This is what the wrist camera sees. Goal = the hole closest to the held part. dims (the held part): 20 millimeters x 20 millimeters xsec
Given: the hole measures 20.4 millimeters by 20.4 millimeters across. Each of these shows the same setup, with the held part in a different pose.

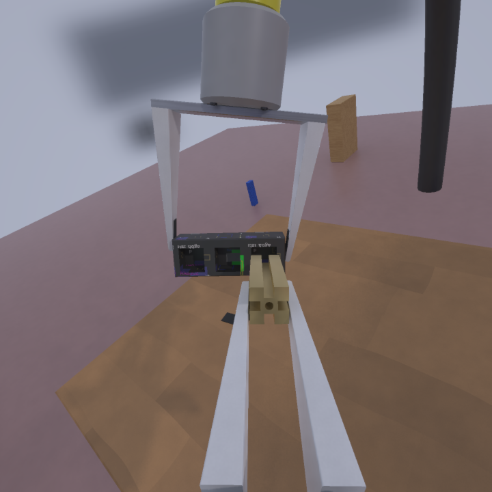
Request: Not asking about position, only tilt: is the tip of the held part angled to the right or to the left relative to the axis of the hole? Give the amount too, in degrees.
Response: 0°

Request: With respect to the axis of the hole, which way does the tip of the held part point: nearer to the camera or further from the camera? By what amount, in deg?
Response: 0°

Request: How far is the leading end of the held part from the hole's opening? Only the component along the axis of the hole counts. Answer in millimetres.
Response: Unclear at this size: probably 9 to 33 mm. A closer look would settle it.

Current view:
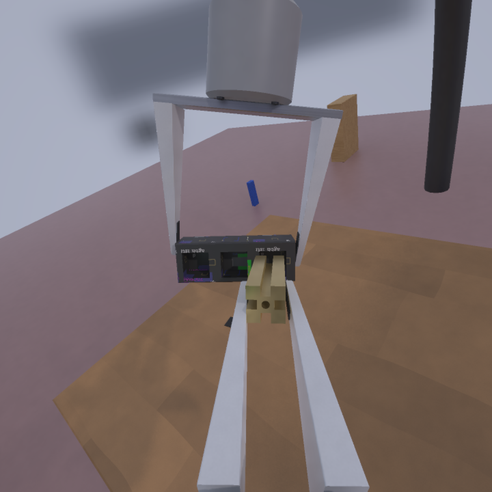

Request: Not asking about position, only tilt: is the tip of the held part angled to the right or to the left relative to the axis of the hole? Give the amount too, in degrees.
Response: 4° right

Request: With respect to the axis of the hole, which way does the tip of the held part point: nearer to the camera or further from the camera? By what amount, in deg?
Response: 2° further

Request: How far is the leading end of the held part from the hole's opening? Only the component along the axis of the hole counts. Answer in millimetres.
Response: Unclear at this size: probably 0 to 19 mm. A closer look would settle it.
